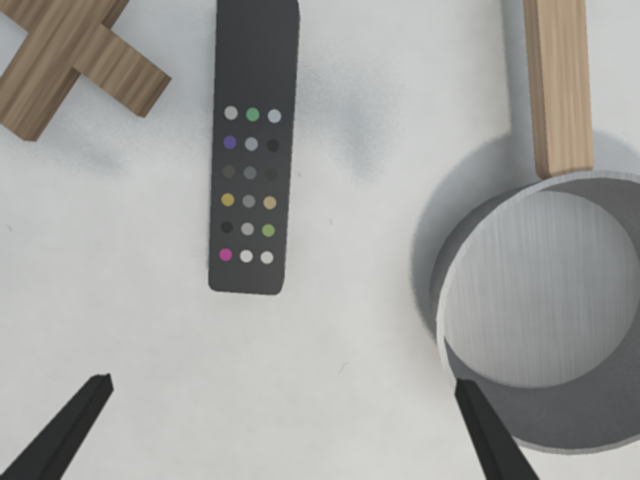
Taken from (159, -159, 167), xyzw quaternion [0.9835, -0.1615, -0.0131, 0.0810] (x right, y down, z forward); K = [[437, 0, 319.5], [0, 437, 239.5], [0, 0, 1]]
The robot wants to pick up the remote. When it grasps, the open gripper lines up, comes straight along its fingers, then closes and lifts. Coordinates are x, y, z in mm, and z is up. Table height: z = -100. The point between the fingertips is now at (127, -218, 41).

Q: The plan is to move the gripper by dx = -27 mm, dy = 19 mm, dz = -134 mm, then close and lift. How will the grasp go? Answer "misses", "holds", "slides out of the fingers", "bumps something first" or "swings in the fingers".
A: holds

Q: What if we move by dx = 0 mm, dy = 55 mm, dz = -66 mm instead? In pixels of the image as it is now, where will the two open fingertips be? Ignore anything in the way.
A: (133, 196) and (374, 200)

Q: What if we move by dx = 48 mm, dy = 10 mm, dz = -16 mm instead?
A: (254, 290) and (568, 295)
